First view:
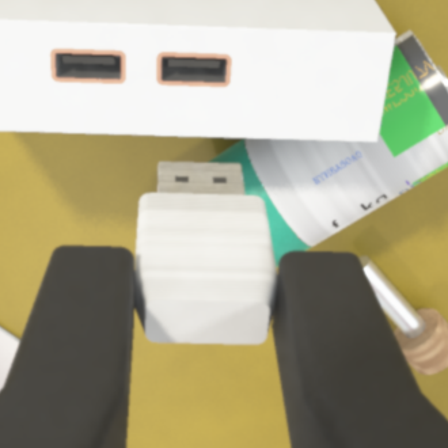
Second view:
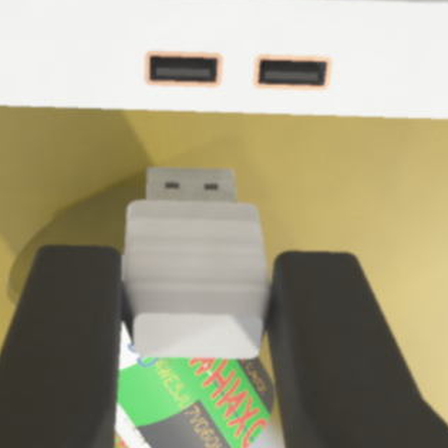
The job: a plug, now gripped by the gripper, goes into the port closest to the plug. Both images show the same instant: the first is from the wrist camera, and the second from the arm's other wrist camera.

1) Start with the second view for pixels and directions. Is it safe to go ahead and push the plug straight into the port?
Yes. It's lined up and straight, so guide it straight in.
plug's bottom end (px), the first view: x=199, y=175
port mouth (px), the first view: x=193, y=69
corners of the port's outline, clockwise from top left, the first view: x=161, y=56, x=227, y=58, x=225, y=83, x=160, y=81
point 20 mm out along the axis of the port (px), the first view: x=196, y=111
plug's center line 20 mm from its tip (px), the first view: x=202, y=246
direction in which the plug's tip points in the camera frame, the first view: [-0.02, -0.56, 0.83]
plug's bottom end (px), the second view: x=189, y=181
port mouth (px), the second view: x=183, y=69
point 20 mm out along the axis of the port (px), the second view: x=185, y=113
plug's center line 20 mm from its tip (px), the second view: x=193, y=256
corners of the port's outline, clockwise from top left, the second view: x=149, y=55, x=218, y=57, x=216, y=83, x=148, y=80
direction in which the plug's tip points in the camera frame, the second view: [-0.02, -0.56, 0.83]
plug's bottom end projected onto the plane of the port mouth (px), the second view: x=183, y=69
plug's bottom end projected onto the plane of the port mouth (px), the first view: x=193, y=69
